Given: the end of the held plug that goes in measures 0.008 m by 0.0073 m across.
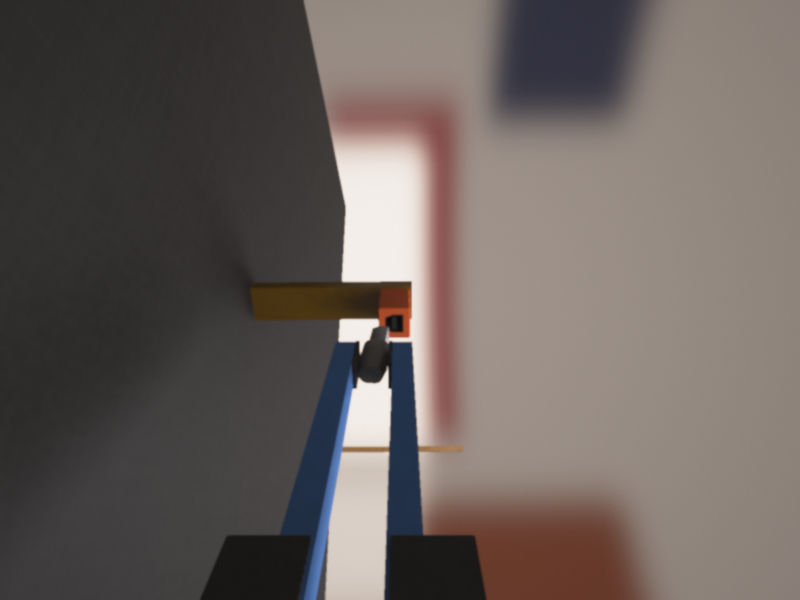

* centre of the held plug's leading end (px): (380, 333)
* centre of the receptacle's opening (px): (394, 323)
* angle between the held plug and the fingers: 7°
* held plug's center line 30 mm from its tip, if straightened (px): (377, 369)
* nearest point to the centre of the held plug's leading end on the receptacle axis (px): (394, 333)
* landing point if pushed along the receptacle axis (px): (381, 323)
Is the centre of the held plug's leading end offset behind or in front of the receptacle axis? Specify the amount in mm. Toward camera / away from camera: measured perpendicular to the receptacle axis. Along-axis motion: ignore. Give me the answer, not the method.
behind, 0.5 mm
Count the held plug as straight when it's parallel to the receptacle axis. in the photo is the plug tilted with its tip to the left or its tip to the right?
right
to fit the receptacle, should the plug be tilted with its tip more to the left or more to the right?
left
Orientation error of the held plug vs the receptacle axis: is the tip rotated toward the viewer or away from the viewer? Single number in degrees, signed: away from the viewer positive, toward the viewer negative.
-5
